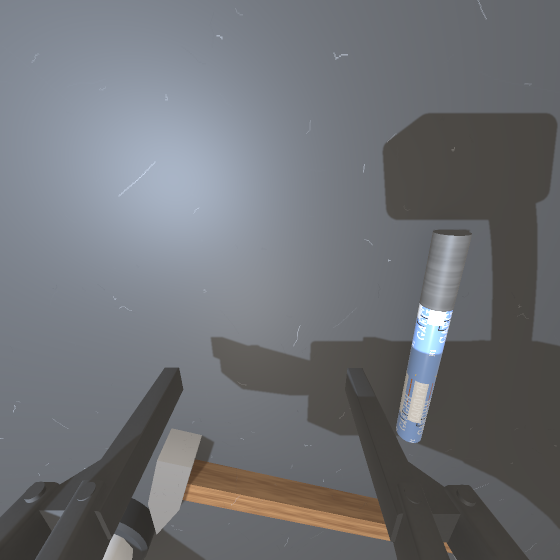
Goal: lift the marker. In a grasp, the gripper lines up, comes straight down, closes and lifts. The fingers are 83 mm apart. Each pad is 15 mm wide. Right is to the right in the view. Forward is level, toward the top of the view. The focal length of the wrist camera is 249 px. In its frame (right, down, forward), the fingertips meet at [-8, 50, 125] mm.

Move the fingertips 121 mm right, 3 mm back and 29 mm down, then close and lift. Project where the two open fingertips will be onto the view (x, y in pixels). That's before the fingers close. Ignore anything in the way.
[396, 349] and [533, 349]

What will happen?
It's held firmly, and lifts cleanly.

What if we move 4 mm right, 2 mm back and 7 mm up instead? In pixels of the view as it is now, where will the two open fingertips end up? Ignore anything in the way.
[184, 393] and [356, 393]

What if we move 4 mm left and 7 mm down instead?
[179, 369] and [336, 369]
